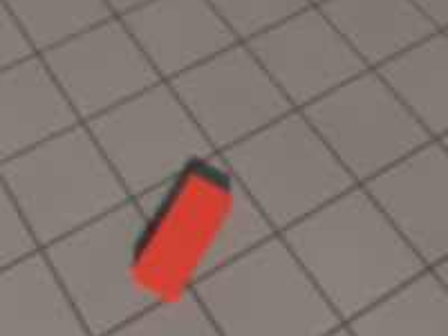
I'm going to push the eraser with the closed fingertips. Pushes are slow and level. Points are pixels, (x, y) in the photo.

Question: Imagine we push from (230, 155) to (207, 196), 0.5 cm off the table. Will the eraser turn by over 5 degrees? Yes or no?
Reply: No

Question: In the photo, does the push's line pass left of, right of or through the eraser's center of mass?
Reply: Through it

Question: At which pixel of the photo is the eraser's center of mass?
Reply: (183, 238)

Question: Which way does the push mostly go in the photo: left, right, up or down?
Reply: down
